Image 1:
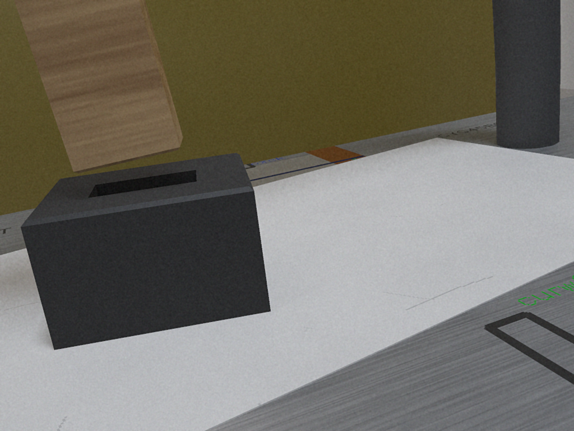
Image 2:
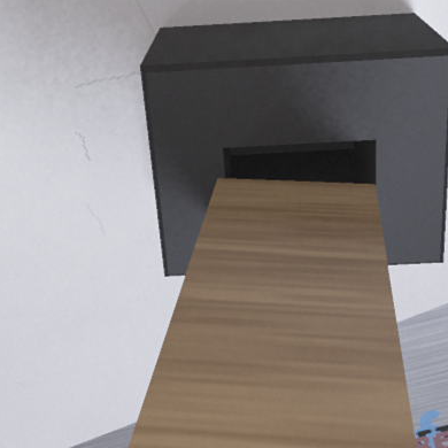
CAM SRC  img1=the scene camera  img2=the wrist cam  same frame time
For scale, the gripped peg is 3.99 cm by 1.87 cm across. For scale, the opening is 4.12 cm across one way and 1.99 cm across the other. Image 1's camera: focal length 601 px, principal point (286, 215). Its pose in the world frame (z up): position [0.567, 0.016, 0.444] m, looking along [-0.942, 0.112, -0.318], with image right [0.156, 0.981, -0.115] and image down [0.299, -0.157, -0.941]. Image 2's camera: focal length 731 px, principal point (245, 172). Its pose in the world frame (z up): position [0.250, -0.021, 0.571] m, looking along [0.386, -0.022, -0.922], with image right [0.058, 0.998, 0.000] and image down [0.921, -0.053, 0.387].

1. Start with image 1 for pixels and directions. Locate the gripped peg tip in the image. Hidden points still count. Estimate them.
(131, 156)

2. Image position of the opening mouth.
(144, 183)

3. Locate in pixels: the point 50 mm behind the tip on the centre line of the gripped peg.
(89, 22)

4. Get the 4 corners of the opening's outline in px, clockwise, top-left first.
(95, 184), (196, 169), (196, 181), (87, 198)

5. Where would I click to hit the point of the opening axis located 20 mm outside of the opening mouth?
(134, 133)

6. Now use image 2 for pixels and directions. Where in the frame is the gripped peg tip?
(294, 212)

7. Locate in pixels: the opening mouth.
(300, 177)

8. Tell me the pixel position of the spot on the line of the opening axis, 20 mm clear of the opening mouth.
(306, 209)

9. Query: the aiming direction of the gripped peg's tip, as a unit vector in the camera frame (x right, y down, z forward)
[0.10, -0.39, 0.91]

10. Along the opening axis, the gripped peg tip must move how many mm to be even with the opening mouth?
12.0 mm

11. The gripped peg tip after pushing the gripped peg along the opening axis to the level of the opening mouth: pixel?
(292, 193)

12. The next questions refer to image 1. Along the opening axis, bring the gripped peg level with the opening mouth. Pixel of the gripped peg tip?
(137, 186)

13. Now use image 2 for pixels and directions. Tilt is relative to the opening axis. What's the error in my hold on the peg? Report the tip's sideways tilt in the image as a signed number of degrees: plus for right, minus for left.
6°

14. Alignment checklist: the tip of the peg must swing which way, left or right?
left

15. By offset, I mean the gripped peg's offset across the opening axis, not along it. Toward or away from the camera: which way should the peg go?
Toward the camera

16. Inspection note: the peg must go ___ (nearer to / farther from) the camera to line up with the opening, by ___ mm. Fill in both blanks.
Nearer to, 4.1 mm

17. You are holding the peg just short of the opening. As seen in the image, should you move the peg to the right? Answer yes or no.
Yes

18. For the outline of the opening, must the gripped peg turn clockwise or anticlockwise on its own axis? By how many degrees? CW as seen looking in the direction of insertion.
anticlockwise, 3 degrees
